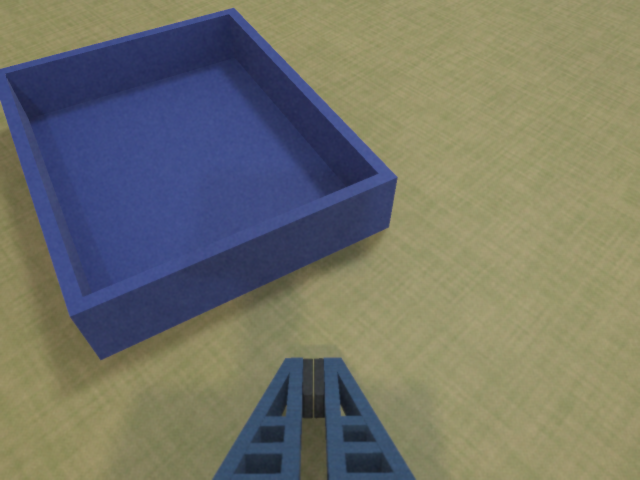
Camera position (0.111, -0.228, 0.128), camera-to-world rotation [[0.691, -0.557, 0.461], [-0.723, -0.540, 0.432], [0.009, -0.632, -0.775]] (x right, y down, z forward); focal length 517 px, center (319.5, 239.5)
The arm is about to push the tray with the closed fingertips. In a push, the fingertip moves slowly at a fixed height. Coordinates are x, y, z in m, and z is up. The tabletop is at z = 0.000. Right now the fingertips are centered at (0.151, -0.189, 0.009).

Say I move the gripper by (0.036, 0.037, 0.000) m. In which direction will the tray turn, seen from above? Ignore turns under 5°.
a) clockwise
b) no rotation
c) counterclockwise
c
